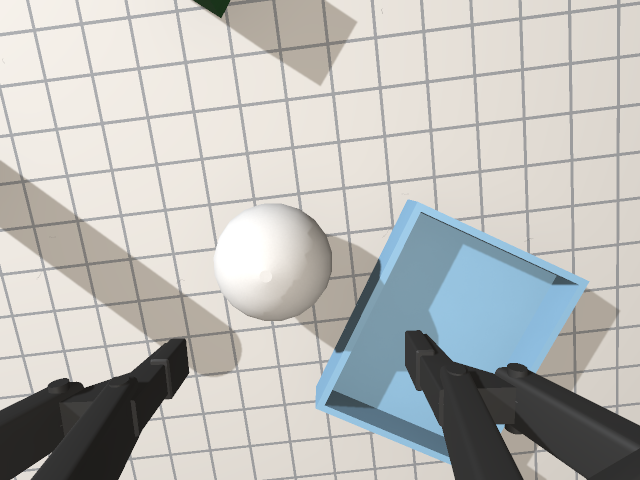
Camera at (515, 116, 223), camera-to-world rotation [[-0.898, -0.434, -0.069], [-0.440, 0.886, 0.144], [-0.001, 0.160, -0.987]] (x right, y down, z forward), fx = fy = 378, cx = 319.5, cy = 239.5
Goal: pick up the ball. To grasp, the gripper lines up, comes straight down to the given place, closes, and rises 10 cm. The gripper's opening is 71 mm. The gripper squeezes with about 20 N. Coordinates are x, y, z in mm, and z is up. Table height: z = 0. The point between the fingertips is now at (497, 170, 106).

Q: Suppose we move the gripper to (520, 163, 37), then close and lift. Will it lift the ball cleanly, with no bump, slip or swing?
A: Yes.
